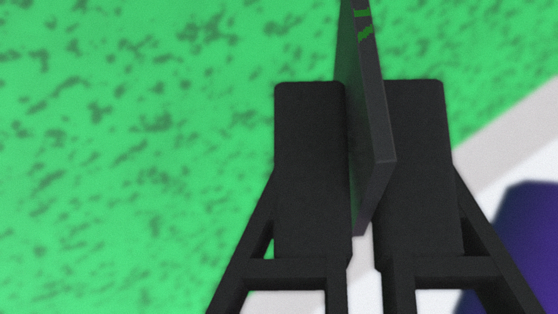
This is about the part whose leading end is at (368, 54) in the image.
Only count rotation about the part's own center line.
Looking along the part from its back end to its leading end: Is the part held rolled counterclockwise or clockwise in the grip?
Clockwise

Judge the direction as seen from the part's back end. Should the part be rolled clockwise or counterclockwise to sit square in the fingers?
Counterclockwise

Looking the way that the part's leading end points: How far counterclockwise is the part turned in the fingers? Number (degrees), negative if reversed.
-5

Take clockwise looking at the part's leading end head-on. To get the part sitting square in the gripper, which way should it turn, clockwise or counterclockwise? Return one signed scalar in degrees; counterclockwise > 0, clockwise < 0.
-5
